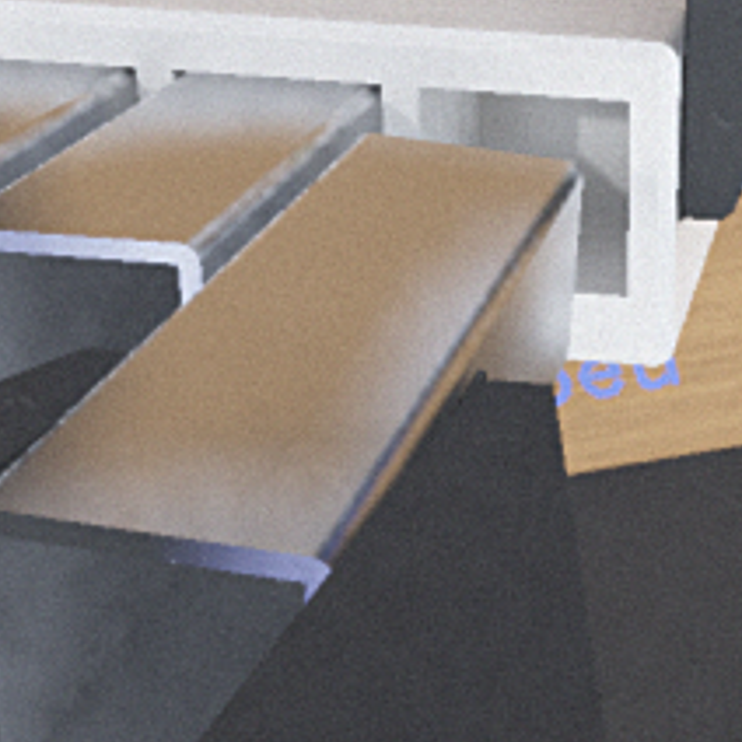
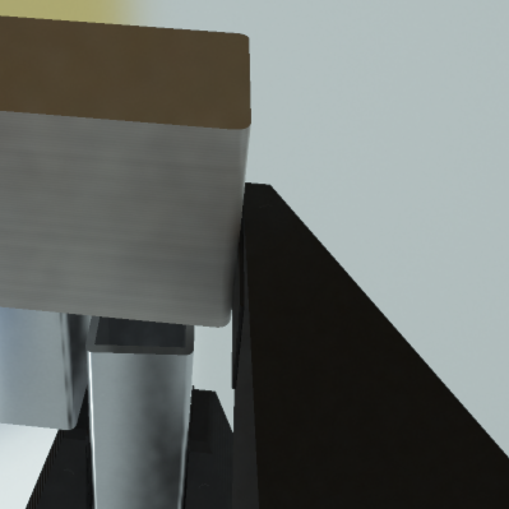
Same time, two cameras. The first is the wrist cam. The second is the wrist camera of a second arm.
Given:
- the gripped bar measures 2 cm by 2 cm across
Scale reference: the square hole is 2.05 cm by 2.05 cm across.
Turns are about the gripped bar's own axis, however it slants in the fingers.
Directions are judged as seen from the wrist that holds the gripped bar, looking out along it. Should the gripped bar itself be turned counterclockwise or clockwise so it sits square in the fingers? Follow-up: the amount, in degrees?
counterclockwise, 4°
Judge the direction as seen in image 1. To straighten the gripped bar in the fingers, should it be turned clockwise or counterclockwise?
counterclockwise
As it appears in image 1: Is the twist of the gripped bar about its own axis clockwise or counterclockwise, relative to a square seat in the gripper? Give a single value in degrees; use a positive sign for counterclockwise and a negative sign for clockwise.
-4
